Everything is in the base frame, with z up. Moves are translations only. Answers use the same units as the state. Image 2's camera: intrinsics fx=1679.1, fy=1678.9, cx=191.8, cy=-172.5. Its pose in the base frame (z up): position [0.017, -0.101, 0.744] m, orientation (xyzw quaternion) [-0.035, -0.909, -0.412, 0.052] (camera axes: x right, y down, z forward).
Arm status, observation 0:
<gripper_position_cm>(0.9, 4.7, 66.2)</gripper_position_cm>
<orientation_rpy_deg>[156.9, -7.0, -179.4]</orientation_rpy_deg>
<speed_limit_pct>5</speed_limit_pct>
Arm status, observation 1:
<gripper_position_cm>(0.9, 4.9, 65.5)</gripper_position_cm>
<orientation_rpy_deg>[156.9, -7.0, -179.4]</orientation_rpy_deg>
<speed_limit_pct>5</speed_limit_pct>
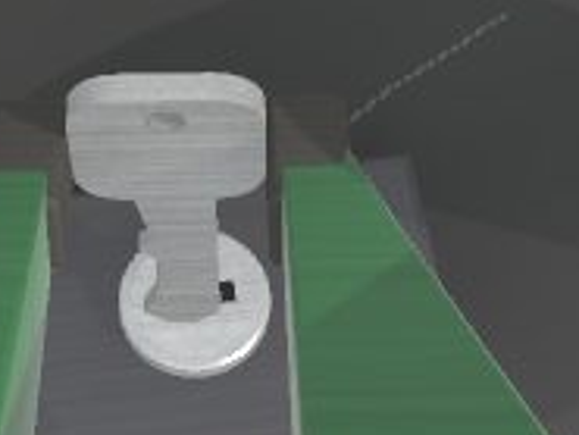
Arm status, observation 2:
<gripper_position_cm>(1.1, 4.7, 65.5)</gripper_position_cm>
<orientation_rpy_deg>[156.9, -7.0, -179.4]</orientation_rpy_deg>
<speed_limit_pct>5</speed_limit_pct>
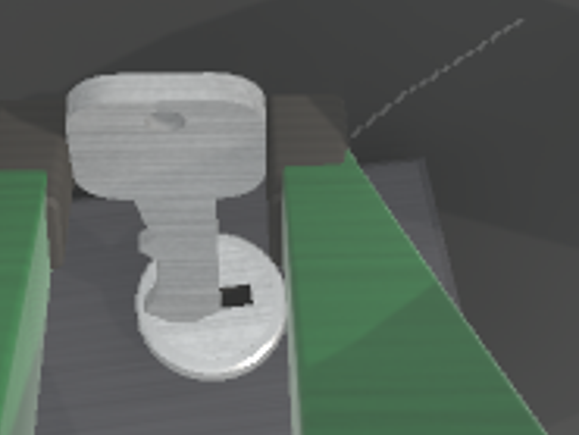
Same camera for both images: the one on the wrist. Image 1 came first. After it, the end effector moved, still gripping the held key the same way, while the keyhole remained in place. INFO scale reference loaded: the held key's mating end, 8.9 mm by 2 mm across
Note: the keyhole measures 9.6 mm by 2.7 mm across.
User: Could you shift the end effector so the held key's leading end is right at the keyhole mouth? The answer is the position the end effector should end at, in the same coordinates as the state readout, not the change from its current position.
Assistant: (0.7, 4.9, 65.3)
